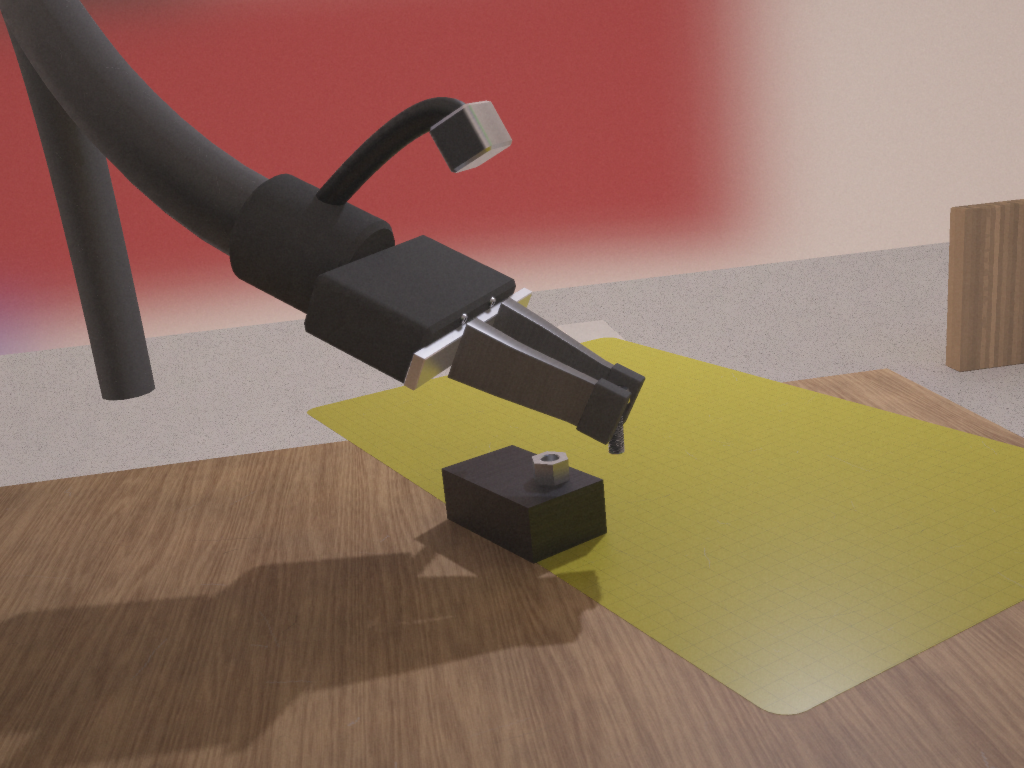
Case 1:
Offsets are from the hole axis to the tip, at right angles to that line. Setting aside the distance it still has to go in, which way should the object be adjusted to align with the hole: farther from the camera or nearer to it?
Farther
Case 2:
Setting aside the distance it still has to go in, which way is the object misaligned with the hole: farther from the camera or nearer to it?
Nearer
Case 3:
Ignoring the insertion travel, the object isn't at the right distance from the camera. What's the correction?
Move it farther from the camera.
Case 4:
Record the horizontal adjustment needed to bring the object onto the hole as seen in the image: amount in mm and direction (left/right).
33 mm left
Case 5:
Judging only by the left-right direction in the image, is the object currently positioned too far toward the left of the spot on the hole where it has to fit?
No
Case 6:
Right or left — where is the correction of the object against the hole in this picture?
Left
